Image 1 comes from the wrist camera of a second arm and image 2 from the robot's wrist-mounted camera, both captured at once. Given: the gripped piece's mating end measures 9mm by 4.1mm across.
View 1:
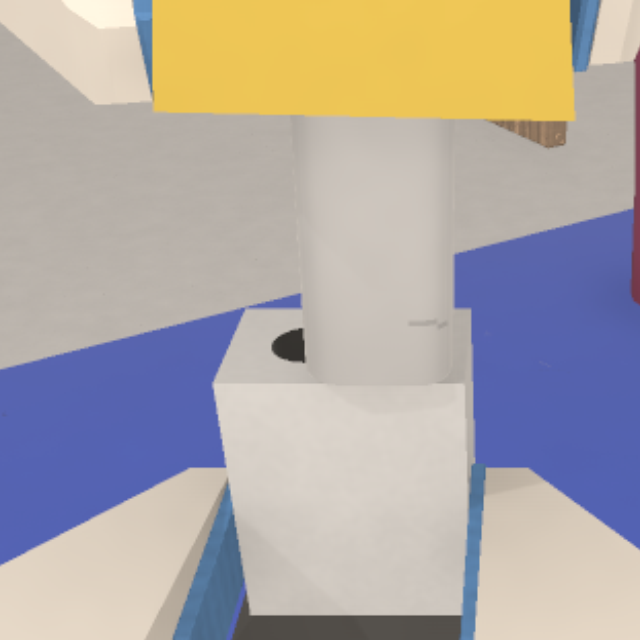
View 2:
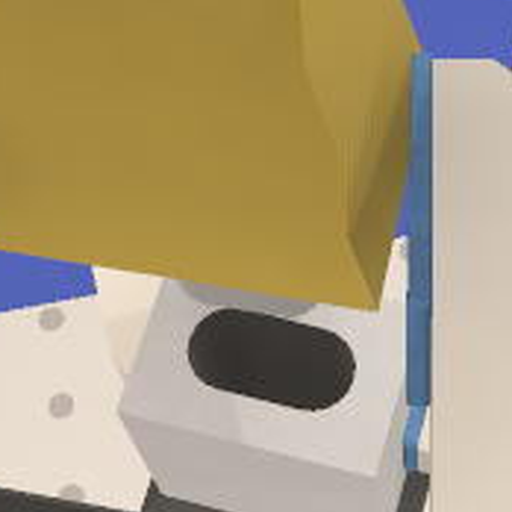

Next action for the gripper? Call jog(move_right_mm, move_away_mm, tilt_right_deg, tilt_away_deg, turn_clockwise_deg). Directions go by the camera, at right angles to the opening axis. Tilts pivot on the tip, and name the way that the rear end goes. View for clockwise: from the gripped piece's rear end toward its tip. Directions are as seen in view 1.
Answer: jog(-1.8, 4.6, -3, -1, 4)

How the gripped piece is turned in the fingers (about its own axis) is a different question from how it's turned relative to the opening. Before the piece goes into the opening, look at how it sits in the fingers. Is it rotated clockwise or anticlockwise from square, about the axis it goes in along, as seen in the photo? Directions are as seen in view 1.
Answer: It's rotated clockwise from square.

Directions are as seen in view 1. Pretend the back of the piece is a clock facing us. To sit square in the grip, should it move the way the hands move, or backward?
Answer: It should move backward, 11°.

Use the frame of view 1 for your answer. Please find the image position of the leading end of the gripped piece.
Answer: (379, 371)

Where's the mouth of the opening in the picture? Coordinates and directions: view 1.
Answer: (348, 344)

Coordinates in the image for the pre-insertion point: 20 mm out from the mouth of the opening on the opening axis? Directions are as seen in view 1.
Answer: (319, 22)

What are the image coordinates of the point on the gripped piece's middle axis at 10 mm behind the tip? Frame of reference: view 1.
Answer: (375, 215)

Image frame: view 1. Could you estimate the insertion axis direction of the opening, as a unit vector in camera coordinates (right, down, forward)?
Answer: [0.00, 0.83, 0.56]

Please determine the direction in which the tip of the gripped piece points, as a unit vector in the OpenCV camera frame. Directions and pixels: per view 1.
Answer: [-0.04, 0.84, 0.54]

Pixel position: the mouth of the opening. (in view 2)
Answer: (271, 358)

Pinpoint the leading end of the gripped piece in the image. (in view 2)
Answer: (252, 279)

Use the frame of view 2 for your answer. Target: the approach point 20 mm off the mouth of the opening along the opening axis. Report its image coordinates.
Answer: (234, 220)

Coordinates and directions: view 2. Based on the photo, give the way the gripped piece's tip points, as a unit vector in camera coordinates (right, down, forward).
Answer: [0.05, 0.43, 0.90]

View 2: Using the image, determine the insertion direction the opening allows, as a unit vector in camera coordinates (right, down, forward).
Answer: [0.01, 0.44, 0.90]

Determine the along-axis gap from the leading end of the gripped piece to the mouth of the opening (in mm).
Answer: 0.3

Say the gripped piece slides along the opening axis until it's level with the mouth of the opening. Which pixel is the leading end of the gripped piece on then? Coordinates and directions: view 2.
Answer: (253, 282)

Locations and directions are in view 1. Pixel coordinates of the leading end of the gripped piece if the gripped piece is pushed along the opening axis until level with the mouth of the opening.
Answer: (380, 375)
